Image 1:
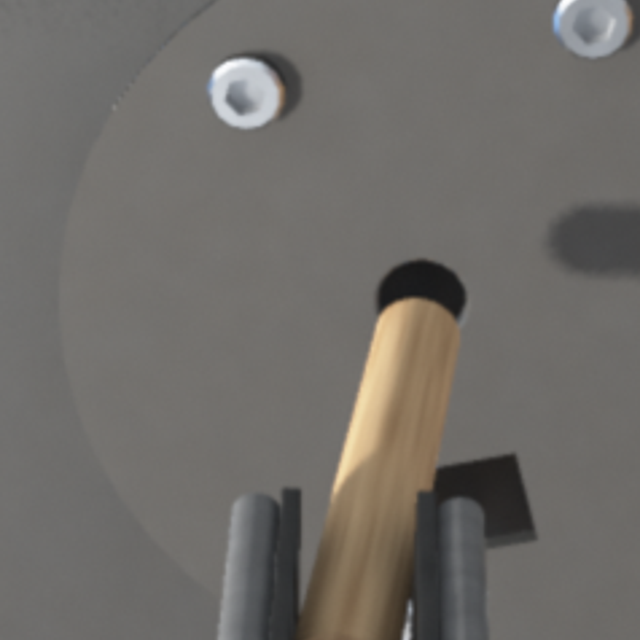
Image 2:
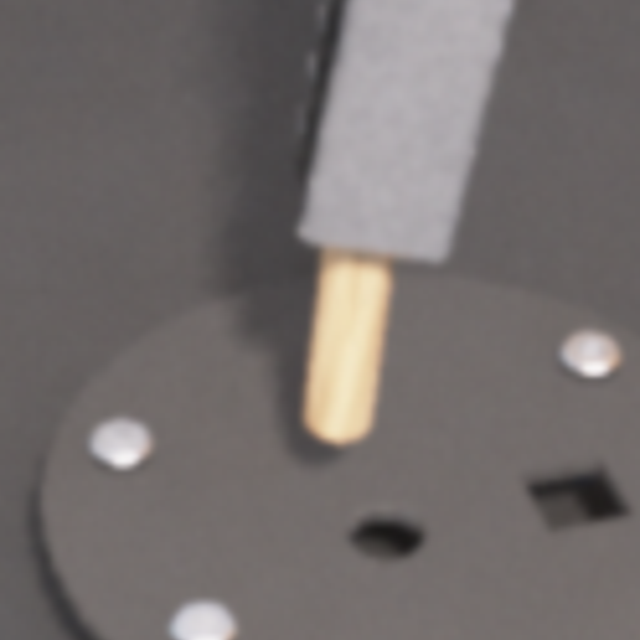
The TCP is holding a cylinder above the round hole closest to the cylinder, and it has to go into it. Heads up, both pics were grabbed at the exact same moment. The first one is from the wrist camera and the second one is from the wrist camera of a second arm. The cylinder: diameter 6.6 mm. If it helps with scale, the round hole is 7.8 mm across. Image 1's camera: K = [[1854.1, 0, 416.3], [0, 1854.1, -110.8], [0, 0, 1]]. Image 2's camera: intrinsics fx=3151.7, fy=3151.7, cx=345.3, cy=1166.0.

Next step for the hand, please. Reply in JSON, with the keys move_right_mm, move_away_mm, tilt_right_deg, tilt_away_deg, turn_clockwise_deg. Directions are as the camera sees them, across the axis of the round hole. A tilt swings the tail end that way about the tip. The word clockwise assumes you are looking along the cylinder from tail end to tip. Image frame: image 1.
{"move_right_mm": 0.1, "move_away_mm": 5.5, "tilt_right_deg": 5, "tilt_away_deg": -4, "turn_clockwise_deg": 0}
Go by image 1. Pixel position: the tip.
[418, 335]
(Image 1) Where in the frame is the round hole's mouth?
[422, 301]
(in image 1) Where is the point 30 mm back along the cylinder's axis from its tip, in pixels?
[357, 604]
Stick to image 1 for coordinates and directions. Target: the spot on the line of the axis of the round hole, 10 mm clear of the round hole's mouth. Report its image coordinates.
[417, 363]
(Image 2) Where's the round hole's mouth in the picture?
[386, 532]
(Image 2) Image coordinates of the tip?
[337, 416]
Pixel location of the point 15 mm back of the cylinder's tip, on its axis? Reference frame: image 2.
[352, 299]
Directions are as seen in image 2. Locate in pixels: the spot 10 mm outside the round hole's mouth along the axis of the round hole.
[390, 456]
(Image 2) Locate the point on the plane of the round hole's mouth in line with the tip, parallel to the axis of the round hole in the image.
[333, 532]
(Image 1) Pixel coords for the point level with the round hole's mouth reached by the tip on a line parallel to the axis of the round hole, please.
[426, 245]
